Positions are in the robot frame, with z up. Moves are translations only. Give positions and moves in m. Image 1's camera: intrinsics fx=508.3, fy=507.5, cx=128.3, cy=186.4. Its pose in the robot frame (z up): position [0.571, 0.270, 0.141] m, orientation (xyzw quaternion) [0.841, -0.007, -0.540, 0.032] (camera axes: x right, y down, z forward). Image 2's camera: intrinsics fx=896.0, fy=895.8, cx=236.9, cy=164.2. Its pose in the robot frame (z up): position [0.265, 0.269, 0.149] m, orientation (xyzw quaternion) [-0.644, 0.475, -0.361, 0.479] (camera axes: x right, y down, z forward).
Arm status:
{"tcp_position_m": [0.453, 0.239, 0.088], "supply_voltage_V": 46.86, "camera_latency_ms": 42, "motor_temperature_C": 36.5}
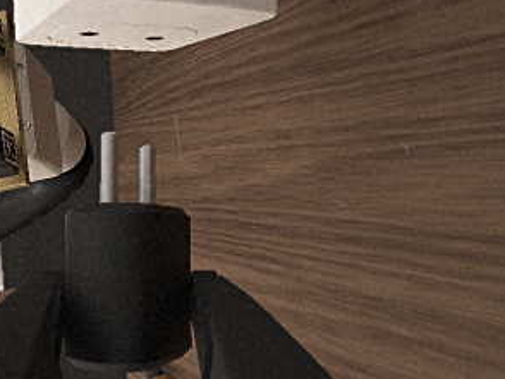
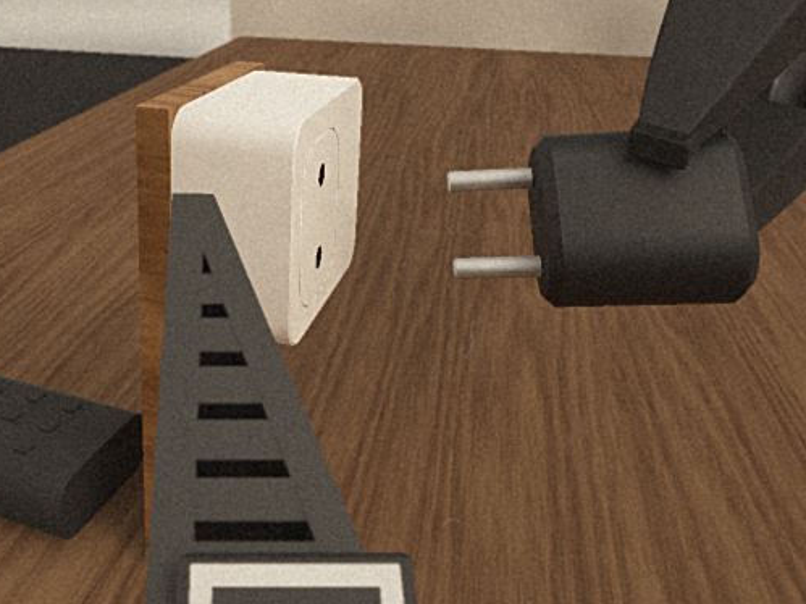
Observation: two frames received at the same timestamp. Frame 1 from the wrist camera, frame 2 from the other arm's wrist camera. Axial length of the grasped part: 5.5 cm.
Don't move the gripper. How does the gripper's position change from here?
[0.000, 0.000, 0.000]
